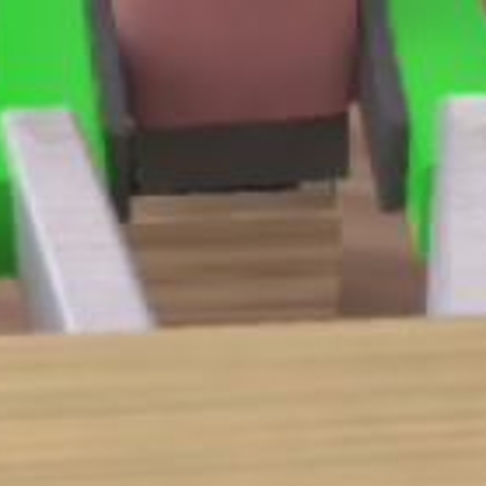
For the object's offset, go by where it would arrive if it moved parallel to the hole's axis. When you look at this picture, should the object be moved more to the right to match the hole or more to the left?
left
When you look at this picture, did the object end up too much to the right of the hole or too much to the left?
right
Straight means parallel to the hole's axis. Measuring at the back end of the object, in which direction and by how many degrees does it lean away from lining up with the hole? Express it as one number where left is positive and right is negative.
+2°
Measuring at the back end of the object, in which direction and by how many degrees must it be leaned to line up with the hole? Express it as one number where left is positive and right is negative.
-2°
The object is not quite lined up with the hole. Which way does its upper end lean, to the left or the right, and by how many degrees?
To the left, 2°
